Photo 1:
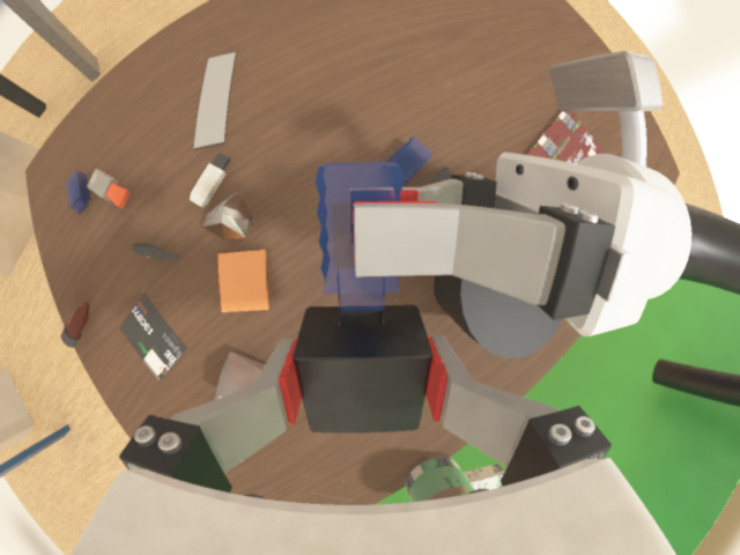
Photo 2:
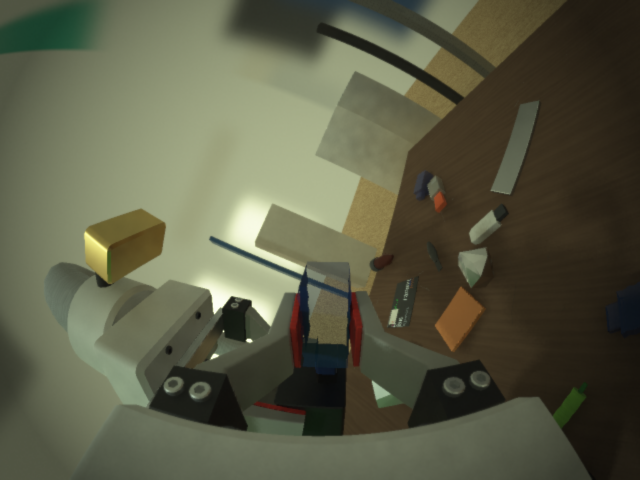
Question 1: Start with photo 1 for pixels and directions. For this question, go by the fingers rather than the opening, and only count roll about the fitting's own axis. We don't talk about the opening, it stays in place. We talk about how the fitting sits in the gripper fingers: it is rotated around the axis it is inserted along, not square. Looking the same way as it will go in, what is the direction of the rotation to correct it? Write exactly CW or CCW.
CCW
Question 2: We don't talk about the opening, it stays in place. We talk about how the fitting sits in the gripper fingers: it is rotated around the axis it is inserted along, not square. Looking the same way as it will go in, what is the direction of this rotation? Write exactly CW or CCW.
CW
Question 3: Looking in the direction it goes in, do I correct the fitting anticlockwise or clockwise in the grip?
anticlockwise
